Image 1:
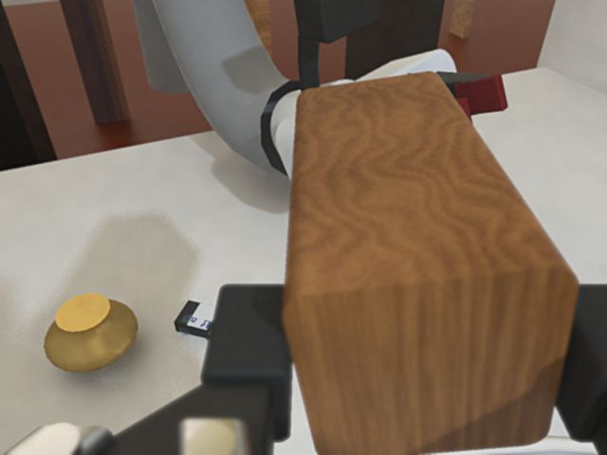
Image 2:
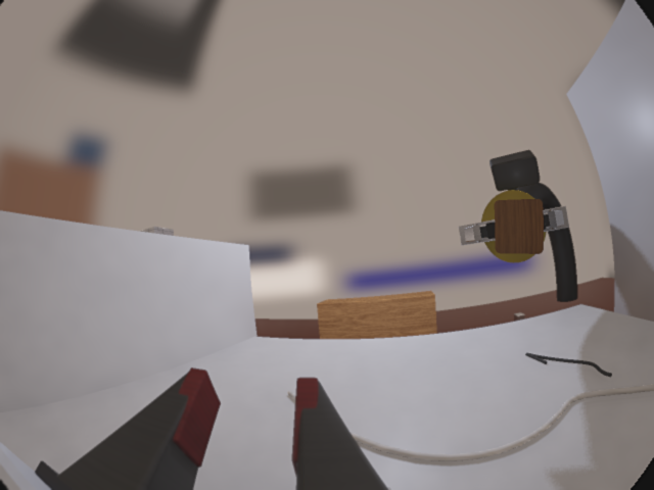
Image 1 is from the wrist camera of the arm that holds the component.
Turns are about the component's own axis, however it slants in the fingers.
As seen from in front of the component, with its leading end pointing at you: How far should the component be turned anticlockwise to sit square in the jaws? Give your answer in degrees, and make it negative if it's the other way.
9
